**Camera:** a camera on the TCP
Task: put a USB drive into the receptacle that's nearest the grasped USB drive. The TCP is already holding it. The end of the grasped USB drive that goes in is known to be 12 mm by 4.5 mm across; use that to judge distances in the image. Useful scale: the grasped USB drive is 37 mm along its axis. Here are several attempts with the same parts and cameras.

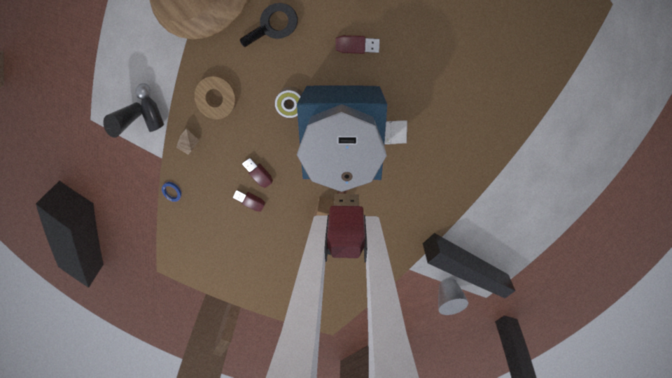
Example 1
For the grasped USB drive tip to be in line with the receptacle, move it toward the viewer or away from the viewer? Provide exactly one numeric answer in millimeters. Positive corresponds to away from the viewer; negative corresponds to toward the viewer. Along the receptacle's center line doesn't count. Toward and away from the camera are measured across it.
0

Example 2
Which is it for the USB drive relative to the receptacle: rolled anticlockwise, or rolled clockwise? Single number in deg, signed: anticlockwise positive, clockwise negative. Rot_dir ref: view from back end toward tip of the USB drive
0.0

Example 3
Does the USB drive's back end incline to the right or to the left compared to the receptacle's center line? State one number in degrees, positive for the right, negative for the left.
0.0

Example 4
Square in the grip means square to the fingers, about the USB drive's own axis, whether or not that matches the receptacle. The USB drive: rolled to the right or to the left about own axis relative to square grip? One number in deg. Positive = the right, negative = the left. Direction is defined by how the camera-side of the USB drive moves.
0.0

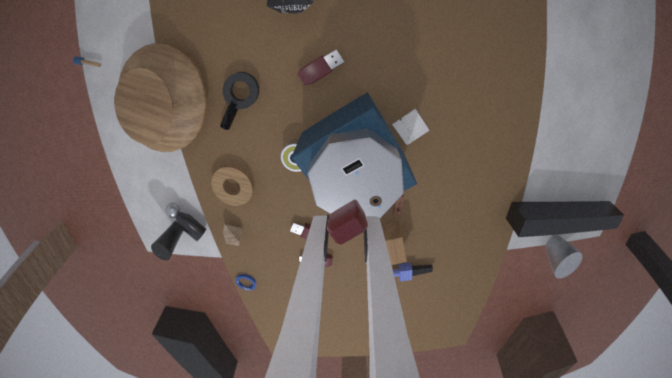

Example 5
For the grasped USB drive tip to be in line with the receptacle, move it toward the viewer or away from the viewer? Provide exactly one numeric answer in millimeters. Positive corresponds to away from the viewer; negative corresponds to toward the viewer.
-4

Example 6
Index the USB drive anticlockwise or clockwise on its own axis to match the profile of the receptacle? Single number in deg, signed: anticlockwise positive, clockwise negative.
0.8

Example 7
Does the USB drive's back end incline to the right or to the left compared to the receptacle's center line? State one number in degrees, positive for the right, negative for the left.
1.2

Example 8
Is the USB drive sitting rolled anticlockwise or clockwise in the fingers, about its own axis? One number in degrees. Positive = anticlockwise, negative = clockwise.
31.9

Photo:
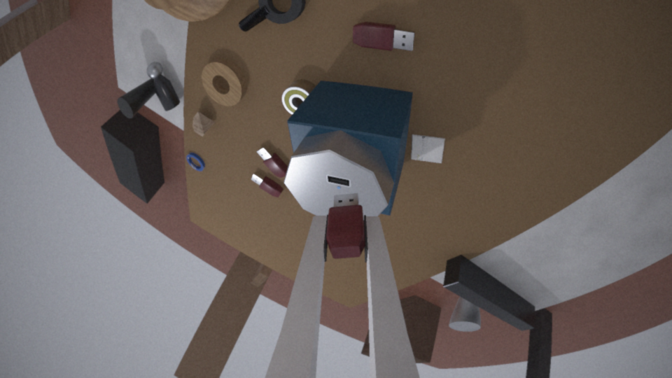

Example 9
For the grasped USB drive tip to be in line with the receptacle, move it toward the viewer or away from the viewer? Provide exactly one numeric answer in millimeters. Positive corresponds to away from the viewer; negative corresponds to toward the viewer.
7

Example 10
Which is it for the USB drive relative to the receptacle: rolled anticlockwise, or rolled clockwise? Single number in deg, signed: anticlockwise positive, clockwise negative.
7.8

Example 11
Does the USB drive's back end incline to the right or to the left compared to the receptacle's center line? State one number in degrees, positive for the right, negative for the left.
12.2

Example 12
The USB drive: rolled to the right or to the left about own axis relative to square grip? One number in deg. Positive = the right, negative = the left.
-7.8

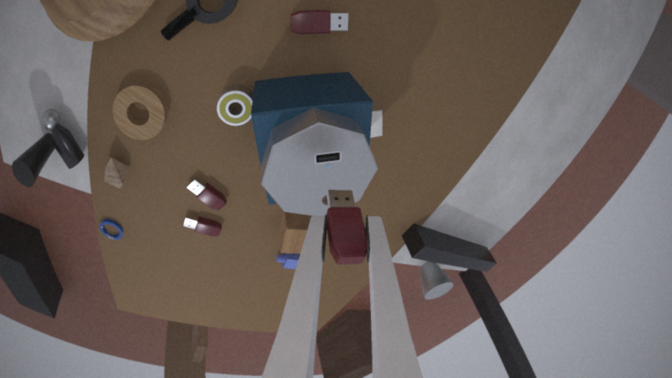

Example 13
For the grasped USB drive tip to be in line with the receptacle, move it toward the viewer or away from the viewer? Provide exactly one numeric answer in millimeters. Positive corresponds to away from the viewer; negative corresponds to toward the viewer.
-9

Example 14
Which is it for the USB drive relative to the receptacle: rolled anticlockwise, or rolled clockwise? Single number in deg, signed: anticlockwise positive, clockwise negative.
-9.1

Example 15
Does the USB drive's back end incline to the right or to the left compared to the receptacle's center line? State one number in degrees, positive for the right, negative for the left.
-6.4

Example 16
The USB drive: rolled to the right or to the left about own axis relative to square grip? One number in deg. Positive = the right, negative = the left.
11.6

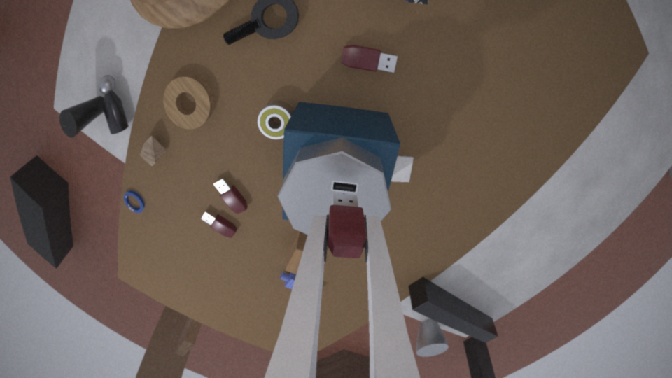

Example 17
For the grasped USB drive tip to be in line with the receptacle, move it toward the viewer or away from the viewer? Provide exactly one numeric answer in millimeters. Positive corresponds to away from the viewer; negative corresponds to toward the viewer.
2

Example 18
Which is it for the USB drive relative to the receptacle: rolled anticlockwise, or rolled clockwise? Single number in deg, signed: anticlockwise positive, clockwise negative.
-0.2

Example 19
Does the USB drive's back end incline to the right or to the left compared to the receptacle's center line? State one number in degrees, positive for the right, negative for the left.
2.5

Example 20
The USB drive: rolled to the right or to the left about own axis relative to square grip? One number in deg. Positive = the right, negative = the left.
7.5

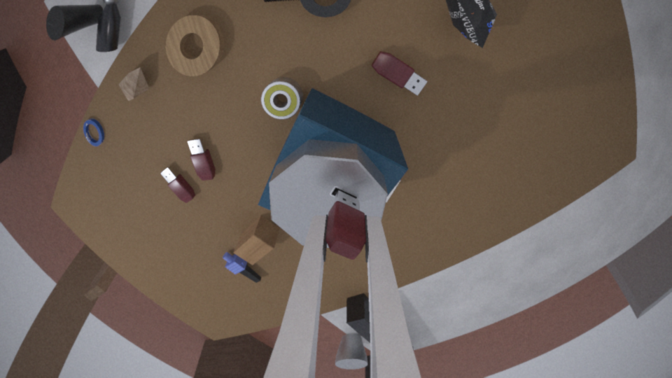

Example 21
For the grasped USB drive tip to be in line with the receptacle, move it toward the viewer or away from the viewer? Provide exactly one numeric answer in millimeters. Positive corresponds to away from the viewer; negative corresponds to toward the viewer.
0

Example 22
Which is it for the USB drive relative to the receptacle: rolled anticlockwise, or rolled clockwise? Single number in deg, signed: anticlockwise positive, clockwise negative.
-0.3

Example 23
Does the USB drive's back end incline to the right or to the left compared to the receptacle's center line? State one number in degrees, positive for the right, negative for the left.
-0.8

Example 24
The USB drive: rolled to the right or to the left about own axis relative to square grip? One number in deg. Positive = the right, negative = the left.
28.7

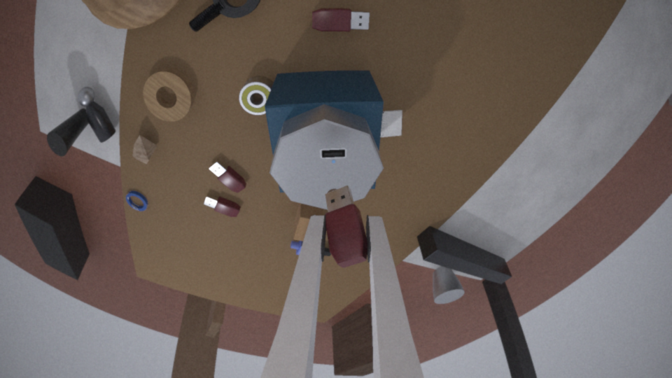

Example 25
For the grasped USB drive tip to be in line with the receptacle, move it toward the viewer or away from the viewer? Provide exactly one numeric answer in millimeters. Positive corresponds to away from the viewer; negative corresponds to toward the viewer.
-5

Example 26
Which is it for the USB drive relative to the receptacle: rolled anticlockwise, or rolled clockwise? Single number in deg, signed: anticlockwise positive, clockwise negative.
24.4

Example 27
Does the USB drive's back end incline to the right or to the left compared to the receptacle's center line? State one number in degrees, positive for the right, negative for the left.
5.9

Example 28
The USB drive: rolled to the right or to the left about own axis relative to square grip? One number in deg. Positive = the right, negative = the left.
-22.6

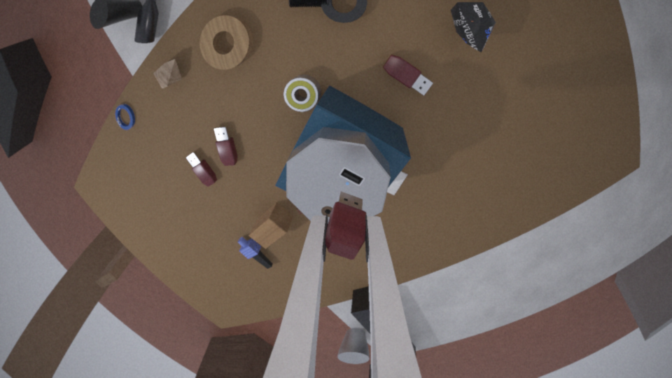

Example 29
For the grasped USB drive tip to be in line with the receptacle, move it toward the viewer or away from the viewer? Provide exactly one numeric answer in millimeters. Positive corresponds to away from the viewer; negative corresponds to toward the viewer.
1

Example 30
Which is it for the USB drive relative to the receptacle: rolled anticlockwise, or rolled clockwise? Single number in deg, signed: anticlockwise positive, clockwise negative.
8.6

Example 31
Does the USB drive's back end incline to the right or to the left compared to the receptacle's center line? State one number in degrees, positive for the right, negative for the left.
0.0

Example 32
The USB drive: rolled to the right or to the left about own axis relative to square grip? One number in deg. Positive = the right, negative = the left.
20.4
